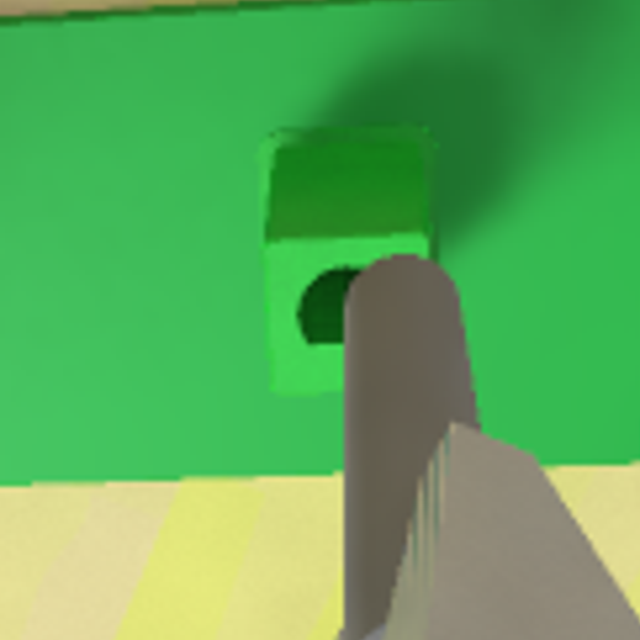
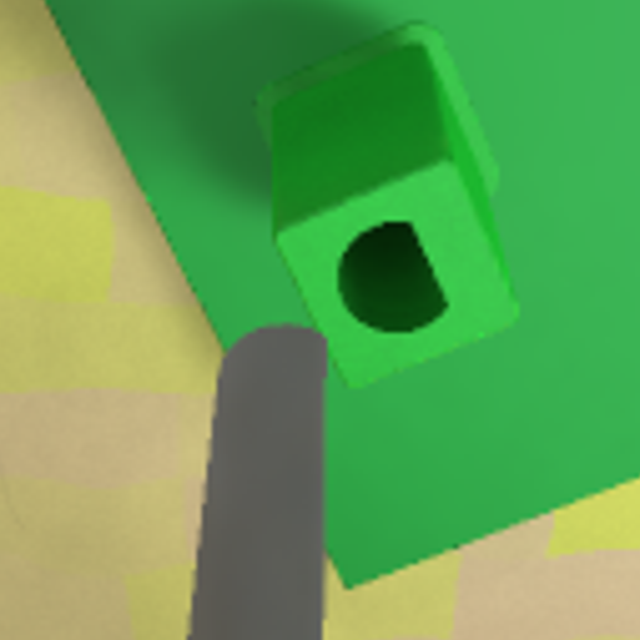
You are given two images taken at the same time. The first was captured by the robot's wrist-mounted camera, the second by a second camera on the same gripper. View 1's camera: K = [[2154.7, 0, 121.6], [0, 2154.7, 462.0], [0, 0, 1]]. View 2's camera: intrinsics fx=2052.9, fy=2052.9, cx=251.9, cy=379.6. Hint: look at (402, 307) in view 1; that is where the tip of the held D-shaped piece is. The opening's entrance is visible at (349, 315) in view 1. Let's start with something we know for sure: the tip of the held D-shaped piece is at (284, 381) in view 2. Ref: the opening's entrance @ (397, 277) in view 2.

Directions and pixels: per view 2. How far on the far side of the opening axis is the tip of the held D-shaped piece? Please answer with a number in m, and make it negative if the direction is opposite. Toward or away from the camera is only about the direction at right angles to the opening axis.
-0.0022
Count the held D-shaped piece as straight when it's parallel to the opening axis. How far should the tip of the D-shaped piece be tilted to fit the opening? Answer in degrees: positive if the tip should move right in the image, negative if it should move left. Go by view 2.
-1.9°
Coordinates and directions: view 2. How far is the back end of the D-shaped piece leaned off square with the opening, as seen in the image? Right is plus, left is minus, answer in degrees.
-1.9°
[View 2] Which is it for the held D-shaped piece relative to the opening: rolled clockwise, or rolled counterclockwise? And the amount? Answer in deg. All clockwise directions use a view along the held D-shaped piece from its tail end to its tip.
Clockwise, 27.2°
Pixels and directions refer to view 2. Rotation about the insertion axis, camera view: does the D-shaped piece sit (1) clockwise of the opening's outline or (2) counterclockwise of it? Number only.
1
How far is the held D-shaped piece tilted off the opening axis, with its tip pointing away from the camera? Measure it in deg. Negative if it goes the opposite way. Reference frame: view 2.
-0.6
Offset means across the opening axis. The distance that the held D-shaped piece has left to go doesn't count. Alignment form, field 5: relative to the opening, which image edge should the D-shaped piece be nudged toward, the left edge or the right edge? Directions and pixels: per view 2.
Right edge
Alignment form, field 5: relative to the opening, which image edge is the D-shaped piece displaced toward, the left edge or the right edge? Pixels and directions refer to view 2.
Left edge
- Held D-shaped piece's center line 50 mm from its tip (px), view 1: (416, 488)
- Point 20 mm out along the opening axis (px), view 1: (349, 377)
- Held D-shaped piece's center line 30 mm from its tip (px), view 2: (276, 558)
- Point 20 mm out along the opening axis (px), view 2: (410, 362)
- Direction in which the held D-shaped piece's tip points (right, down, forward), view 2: [0.04, -0.45, 0.89]
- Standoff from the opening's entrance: 0.0263 m
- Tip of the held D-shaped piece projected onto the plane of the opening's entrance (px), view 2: (282, 267)
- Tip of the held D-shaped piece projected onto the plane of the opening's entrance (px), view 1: (396, 231)
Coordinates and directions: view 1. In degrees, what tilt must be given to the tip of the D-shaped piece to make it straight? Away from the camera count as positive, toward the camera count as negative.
-2.0°
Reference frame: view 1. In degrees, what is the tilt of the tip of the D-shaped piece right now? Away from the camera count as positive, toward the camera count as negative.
+2.0°
